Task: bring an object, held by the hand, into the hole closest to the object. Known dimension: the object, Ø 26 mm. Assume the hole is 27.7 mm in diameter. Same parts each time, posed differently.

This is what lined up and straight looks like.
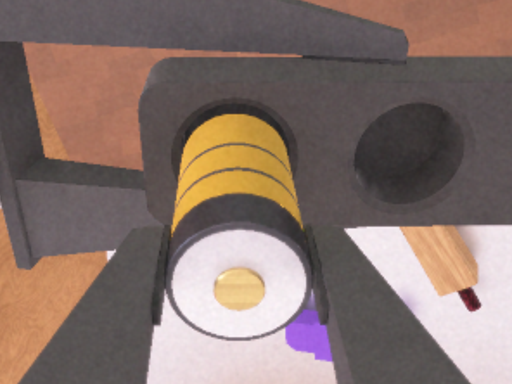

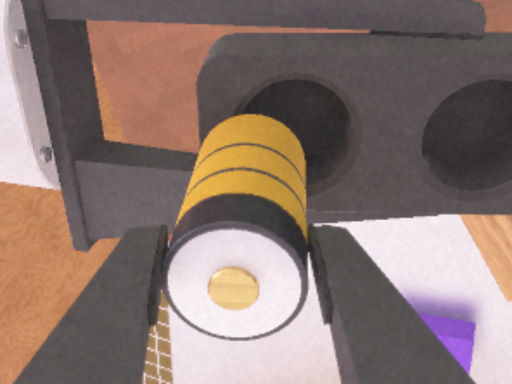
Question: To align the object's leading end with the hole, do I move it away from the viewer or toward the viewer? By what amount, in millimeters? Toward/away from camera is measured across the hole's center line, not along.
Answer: 7.0 mm toward
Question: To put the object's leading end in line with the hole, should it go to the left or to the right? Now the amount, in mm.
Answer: 9.8 mm right
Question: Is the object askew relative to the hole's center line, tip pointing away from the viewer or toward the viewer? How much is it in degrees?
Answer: 0°

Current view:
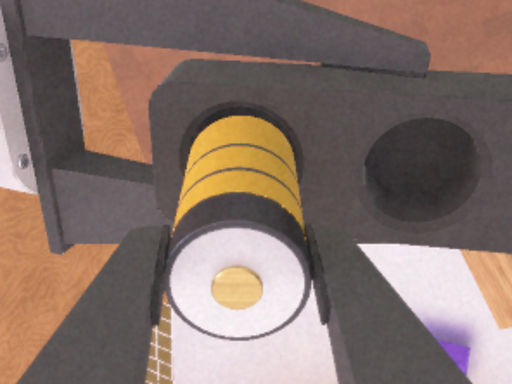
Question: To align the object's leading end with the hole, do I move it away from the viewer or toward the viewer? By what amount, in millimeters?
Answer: 0.7 mm away
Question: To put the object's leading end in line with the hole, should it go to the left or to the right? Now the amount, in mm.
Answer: 0.4 mm left
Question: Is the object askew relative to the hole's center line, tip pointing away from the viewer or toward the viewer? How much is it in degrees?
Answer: 3° away

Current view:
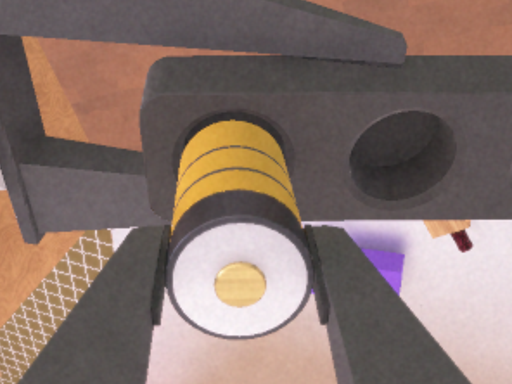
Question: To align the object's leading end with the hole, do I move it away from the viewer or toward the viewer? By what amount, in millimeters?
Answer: 2.0 mm away
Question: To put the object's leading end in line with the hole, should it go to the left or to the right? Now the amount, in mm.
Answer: 0.3 mm right
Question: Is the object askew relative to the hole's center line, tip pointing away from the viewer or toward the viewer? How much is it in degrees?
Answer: 12° away

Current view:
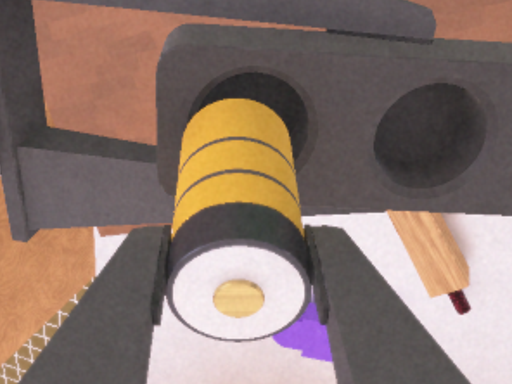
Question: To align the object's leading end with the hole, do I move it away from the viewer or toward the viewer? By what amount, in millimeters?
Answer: 2.8 mm toward
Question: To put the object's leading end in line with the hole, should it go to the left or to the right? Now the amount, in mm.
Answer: 4.2 mm right
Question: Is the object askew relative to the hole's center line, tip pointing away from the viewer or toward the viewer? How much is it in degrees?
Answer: 8° toward

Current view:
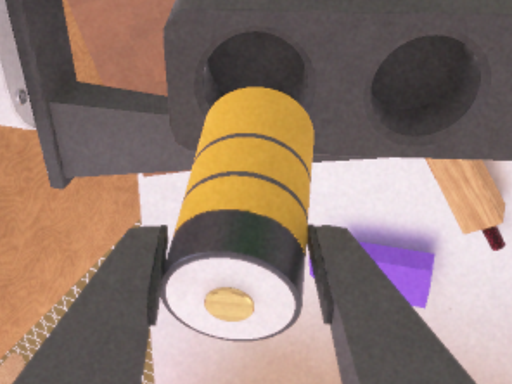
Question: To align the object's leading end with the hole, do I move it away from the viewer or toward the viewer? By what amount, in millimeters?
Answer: 2.4 mm toward
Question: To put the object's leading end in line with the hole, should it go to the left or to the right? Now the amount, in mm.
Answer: 1.6 mm left
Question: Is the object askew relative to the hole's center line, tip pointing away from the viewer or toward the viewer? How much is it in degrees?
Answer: 8° toward

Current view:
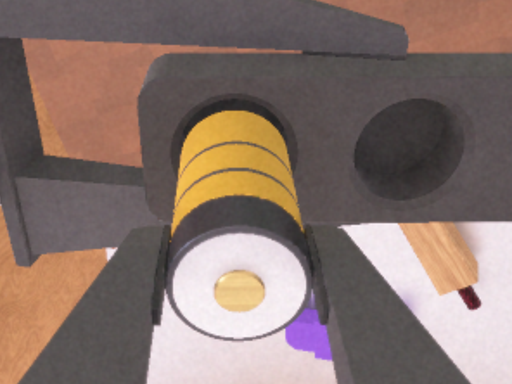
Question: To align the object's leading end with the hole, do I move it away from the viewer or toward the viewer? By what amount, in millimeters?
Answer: 0.0 mm
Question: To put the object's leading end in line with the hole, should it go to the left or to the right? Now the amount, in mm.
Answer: 0.0 mm
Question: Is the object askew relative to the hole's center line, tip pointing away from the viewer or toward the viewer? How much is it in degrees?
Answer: 2° toward

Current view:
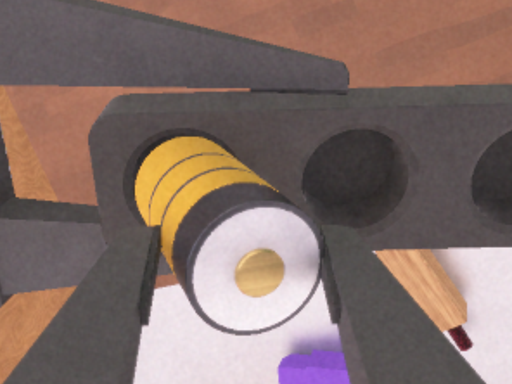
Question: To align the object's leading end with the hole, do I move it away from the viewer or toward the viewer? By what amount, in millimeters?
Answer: 2.2 mm away
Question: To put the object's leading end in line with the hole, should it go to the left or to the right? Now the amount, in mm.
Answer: 0.6 mm left
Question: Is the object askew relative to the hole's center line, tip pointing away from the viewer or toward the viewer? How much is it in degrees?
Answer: 8° away
